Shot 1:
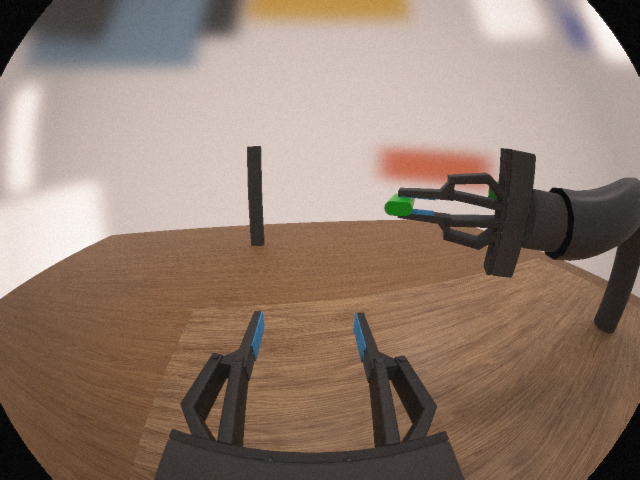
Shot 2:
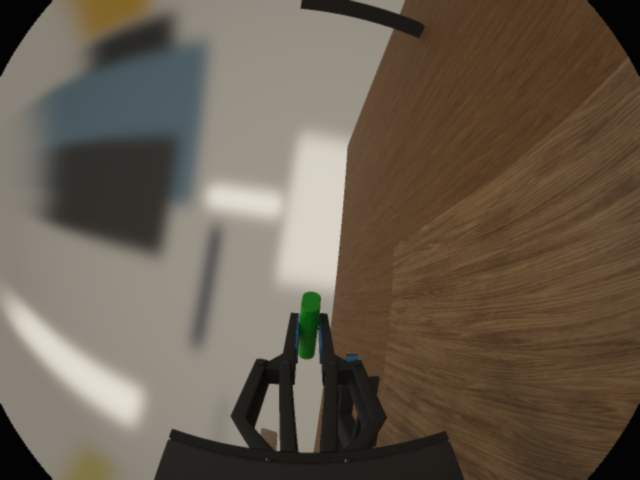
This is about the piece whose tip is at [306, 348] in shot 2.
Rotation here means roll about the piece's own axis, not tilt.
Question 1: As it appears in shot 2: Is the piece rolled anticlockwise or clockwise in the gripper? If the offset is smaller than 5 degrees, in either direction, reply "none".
none
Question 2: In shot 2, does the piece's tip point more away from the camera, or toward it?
away
